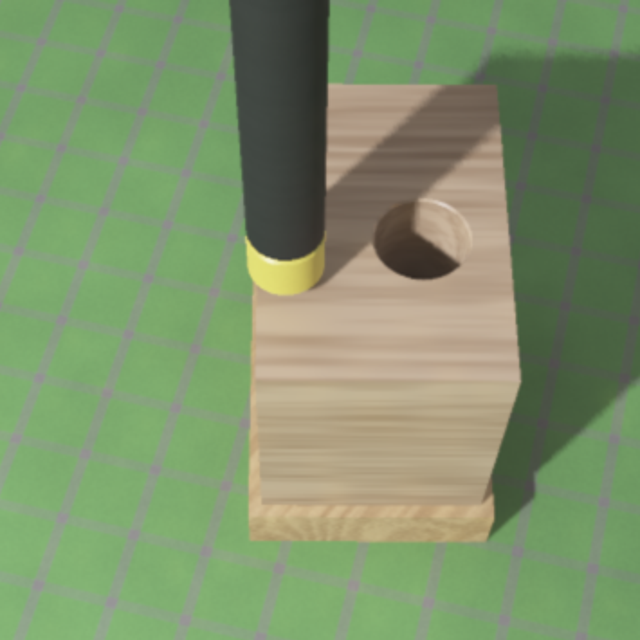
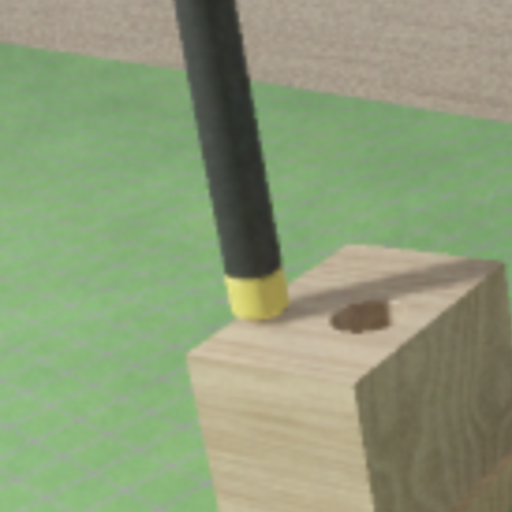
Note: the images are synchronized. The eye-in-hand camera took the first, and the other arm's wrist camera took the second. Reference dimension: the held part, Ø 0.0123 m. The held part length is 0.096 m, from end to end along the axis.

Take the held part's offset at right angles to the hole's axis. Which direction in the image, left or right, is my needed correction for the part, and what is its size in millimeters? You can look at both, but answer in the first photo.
Right, 22 mm
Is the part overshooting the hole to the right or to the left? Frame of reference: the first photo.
left
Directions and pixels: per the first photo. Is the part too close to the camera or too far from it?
Too close
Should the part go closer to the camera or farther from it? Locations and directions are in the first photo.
Farther
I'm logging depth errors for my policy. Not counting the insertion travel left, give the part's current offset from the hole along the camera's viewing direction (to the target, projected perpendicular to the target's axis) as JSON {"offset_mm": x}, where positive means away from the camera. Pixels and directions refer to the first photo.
{"offset_mm": -9}
